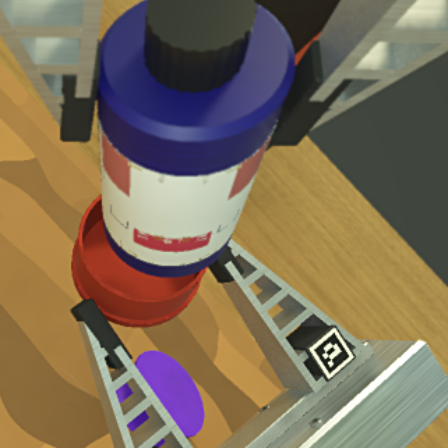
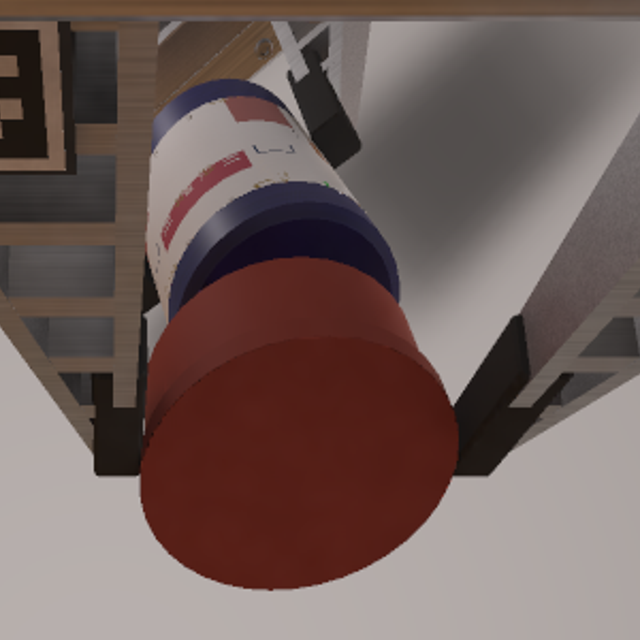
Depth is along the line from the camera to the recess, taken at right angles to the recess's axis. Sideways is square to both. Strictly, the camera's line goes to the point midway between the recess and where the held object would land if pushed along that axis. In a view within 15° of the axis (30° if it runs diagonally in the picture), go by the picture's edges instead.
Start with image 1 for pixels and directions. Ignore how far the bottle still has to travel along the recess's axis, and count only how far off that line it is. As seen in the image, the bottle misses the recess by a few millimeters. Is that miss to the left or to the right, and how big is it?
To the right, 5.0 mm
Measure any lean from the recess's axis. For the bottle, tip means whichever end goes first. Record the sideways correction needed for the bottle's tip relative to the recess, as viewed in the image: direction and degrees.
Left, 6°
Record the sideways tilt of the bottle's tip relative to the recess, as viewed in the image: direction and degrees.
Right, 6°
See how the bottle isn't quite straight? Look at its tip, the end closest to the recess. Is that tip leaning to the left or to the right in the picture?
Right
